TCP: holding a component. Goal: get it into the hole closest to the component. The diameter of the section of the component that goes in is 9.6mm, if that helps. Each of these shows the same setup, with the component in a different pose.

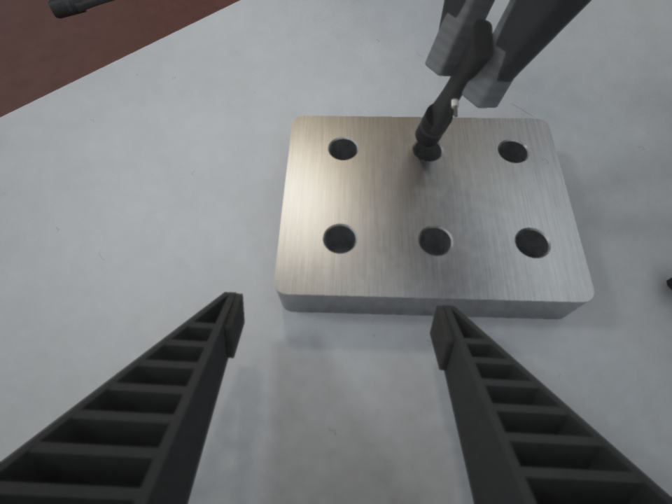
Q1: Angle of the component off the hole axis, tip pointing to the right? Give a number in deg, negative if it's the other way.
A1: -9
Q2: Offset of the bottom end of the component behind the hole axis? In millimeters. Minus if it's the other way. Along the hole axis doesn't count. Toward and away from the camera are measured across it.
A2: 1.6
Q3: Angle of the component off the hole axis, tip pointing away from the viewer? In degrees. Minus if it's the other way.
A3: 13

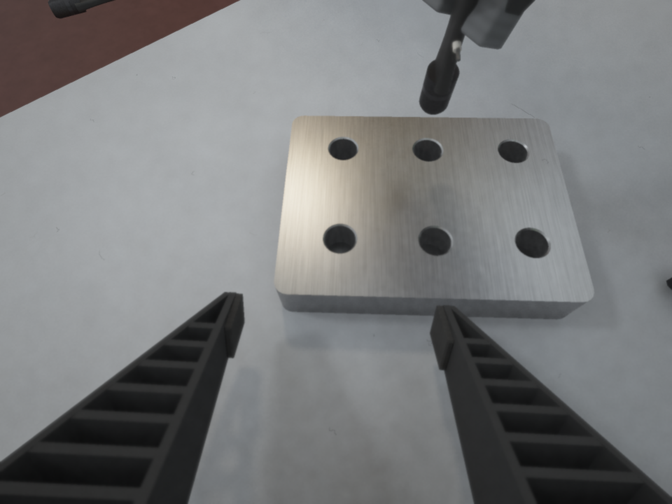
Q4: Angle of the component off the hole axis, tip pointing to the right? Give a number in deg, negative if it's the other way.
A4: -3
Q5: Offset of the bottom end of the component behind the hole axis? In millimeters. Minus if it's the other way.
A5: -3.4
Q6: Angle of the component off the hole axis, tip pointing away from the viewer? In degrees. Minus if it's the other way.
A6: 11

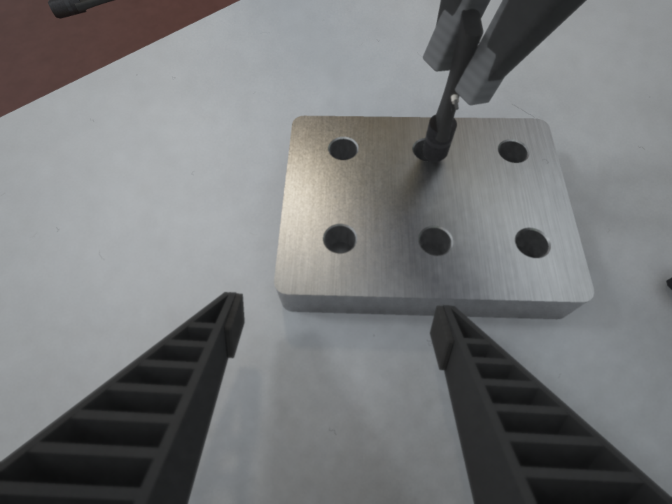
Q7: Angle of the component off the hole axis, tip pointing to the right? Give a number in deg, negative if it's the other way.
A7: 0
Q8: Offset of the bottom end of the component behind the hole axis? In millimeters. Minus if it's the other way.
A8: -3.5
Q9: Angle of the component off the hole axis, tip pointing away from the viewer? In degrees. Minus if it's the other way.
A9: 0

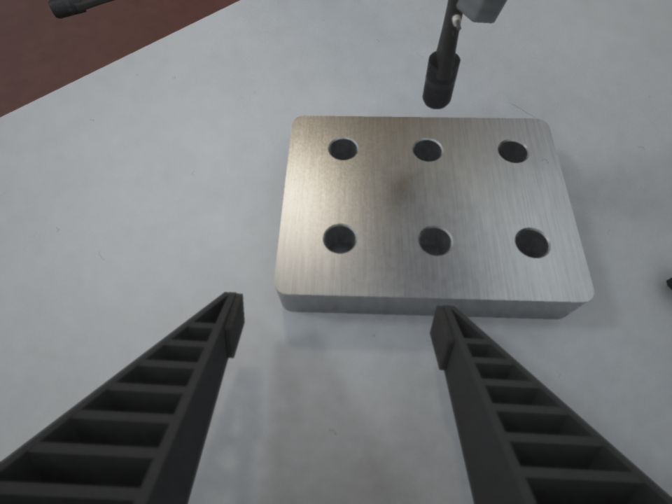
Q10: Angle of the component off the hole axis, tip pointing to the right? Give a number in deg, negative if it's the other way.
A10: 2
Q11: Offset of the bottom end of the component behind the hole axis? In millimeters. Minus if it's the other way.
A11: 0.3
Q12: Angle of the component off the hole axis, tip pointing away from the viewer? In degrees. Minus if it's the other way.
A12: -2

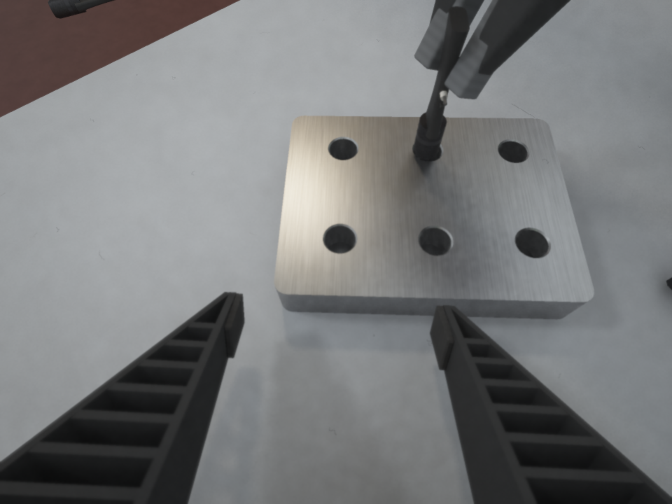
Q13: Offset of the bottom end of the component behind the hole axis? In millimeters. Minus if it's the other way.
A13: -2.2
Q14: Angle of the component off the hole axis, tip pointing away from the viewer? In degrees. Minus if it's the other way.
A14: -1

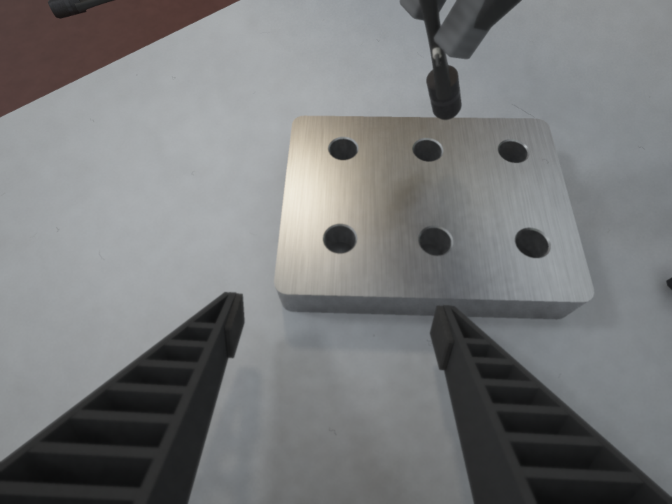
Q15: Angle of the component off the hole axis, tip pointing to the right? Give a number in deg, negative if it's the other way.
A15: 16
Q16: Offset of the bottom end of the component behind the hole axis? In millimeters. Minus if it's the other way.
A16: -0.9
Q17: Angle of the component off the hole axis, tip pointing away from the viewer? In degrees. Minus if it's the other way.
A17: 13
